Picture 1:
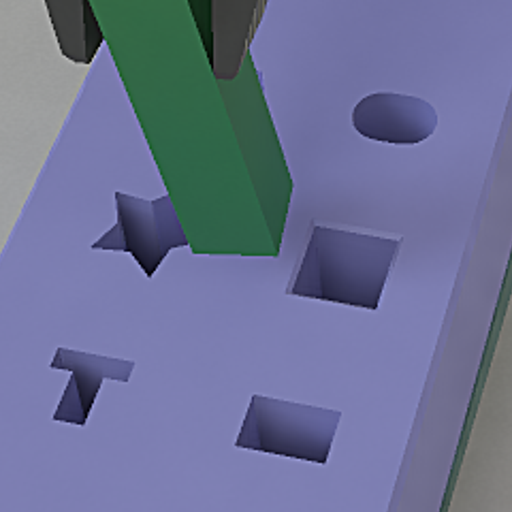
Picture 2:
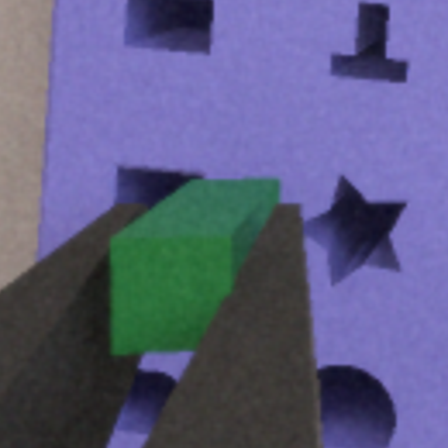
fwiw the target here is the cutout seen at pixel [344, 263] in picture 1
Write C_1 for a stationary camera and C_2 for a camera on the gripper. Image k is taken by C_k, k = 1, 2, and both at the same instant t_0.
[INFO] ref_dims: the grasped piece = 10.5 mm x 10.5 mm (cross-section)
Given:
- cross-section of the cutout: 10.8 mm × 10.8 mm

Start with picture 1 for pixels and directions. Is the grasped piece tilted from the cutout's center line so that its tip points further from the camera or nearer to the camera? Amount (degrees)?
Further, 2°
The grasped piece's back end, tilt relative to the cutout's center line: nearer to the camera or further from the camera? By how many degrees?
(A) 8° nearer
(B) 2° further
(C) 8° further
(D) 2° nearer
D
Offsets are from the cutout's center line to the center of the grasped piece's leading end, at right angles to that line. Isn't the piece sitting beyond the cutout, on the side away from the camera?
Yes
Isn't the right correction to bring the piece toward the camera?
Yes
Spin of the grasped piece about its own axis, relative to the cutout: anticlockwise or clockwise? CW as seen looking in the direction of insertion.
Anticlockwise
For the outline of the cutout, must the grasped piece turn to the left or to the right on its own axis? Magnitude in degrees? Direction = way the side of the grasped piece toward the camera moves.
Left, 6°
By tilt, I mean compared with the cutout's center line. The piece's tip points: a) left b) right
b
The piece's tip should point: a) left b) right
a
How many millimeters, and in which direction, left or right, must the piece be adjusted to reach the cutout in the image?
12 mm, right
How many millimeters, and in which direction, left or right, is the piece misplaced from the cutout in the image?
12 mm, left
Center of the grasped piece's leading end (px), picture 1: (243, 218)
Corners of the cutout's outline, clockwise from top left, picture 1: (314, 222), (398, 237), (375, 306), (290, 290)
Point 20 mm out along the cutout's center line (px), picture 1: (336, 159)
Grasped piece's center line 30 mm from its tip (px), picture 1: (186, 63)
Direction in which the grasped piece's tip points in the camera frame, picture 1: [0.12, 0.63, 0.77]
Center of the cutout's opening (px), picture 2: (155, 214)
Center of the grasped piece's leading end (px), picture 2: (237, 221)
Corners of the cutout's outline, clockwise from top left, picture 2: (115, 168), (201, 176), (195, 259), (109, 251)
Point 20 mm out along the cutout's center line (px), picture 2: (110, 246)
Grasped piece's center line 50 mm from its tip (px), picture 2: (184, 280)
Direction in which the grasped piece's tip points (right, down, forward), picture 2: [-0.14, -0.03, 0.99]
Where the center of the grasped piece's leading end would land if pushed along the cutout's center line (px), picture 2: (250, 209)
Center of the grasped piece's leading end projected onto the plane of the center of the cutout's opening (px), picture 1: (248, 257)
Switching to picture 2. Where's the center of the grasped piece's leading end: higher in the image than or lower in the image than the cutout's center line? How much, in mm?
0 mm
